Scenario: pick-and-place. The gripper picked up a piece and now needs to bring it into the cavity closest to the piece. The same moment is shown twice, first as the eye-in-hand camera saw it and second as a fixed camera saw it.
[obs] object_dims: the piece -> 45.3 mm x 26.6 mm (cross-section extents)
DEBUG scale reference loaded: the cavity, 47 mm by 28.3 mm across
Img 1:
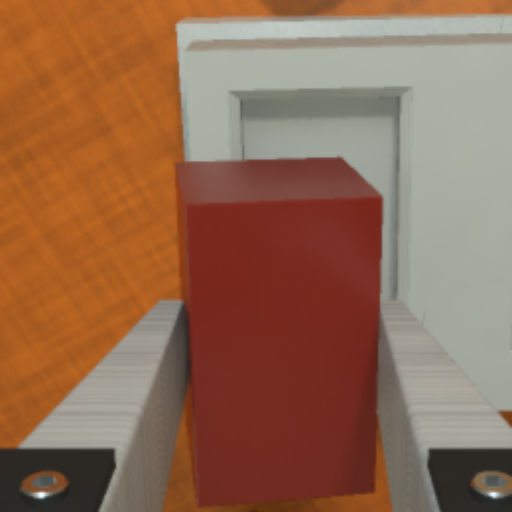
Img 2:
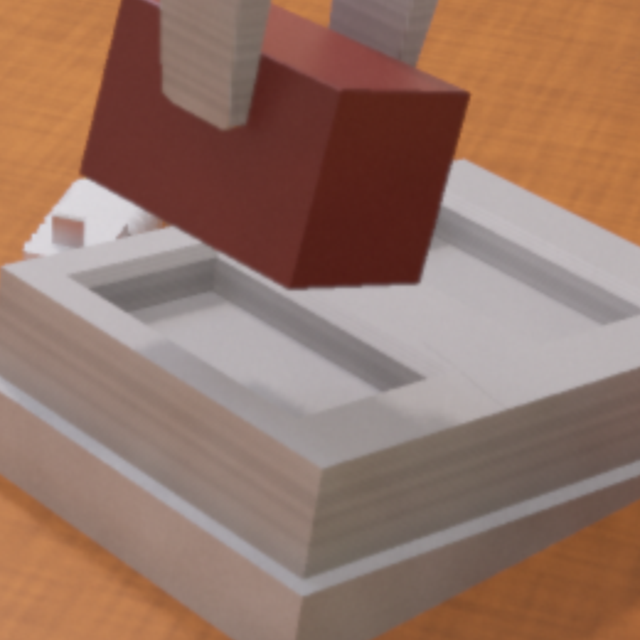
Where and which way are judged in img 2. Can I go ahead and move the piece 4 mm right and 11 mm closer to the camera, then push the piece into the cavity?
Not yet. That move goes the wrong way. Tilt the piece's back end 5.1 deg left and 7.6 deg closer to the camera, pivoting on its leading end. Move the piece 4 mm right and 11 mm farther from the camera. Then push it straight in.
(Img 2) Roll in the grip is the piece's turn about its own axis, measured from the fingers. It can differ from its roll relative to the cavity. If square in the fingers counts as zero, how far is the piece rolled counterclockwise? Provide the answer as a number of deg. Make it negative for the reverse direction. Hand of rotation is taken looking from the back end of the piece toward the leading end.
0.1
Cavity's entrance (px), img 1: [322, 229]
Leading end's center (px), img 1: [260, 294]
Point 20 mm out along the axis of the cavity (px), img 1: [325, 264]
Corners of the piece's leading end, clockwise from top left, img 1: [174, 161], [340, 156], [337, 411], [186, 422]
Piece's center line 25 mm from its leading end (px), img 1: [282, 349]
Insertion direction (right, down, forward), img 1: [0.00, -0.37, 0.93]
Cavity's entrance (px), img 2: [255, 322]
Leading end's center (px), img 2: [246, 229]
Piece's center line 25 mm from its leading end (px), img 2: [288, 64]
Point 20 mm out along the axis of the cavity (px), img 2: [275, 200]
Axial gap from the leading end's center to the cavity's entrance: 19 mm
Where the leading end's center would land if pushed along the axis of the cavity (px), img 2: [226, 351]
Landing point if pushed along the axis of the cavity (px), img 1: [264, 257]
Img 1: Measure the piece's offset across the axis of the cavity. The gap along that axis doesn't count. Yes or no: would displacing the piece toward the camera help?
Yes
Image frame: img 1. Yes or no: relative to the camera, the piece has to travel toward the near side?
Yes
